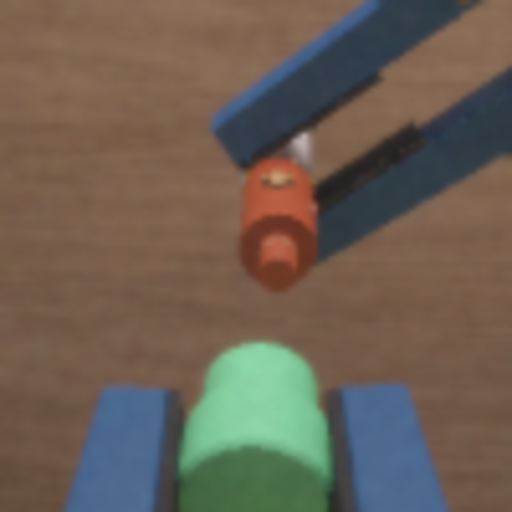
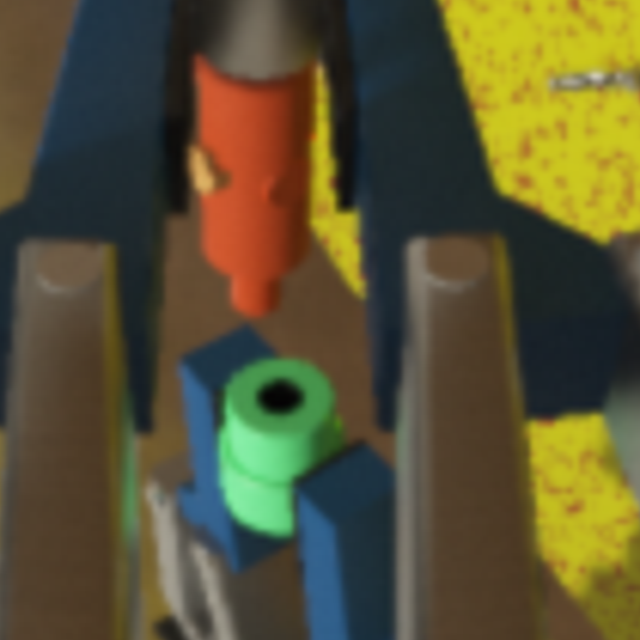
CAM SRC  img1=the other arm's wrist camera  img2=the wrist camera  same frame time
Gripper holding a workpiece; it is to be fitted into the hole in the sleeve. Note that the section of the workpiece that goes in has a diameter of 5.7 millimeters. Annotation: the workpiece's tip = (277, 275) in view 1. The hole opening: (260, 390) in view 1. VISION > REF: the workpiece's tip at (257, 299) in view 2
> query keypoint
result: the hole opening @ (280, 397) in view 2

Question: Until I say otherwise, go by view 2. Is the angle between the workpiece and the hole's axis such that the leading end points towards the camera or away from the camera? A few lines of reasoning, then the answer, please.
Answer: If it were straight, the workpiece would be seen about 39° from end-on
It's seen about 42° from end-on
Its tail end leans 42 - 39 = 3° away from the camera, so its leading end points towards the camera
Answer: towards
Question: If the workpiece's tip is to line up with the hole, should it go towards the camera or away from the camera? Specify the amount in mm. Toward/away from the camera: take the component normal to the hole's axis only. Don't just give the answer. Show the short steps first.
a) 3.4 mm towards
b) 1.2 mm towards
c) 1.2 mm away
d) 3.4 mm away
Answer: View 2: leading end at (257, 299), hole at (280, 397)
View 1: leading end at (277, 275), hole at (260, 390)
Let g be the gap along the axis, d the offset away from view 2's camera, and s the offset to the right in view 2
s ≈ -2.1 mm
In view 2 it looks 12.1 mm out along the axis: 0.57 g + 0.82 d + 0.01 s = 12.1
In view 1 it looks 16.7 mm out along the axis: 0.52 g - 0.5 d - 0.69 s = 16.7
Solving: g = 26.1 mm, d = -3.4 mm
Answer: d
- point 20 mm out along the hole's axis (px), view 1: (265, 316)
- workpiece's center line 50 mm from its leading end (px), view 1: (278, 172)
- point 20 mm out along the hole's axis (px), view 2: (275, 307)
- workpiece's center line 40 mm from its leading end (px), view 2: (258, 38)
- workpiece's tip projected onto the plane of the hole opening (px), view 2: (264, 417)
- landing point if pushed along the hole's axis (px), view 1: (273, 366)
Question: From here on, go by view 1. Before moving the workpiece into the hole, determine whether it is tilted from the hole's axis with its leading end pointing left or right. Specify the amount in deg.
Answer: right, 1°
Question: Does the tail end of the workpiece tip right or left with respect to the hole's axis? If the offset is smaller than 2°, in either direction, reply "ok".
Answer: ok
